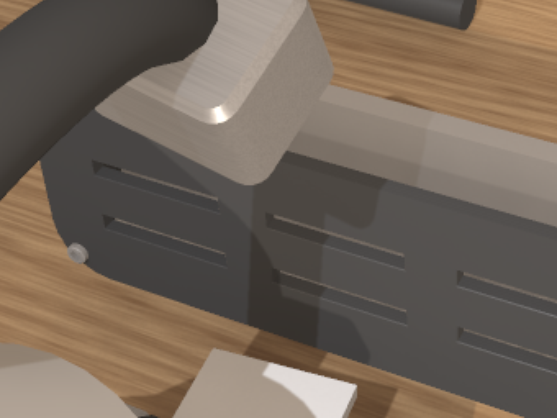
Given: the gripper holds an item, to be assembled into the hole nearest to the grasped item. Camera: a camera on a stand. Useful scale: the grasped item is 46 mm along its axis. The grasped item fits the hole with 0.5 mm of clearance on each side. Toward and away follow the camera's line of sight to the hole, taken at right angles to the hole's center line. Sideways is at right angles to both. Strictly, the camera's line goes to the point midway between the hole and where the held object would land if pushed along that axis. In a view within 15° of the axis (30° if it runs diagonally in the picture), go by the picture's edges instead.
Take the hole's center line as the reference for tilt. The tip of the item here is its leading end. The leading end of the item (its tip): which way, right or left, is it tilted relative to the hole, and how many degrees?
Left, 6°
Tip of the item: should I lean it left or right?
Right.
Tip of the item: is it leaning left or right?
Left.
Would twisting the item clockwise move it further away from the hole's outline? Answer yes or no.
Yes
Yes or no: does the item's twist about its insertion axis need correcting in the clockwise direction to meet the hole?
No
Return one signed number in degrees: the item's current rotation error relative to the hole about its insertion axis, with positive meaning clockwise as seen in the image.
2
